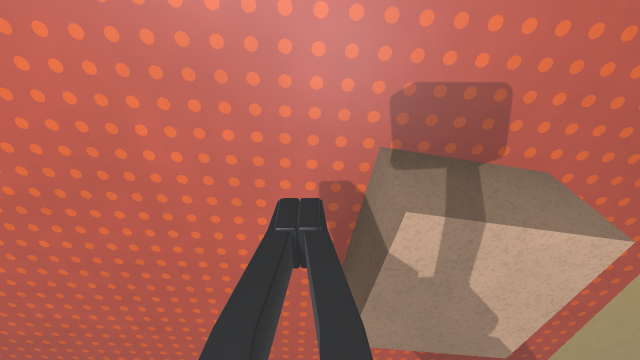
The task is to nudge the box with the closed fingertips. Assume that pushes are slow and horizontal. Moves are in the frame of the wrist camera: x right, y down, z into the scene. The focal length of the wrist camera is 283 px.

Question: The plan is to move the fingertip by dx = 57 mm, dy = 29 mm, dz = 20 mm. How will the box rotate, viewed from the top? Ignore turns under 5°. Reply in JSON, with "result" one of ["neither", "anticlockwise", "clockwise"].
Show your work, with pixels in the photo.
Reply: The push goes from [301, 217] to [407, 265].
In the photo, it goes mostly right.
The center of mass is at [447, 259]. Projected to the push's height, it's at [460, 288].
The push's line passes through the center of mass.
Pushing right, through the center of mass, slides it with almost no turn.
Answer: {"result": "neither"}
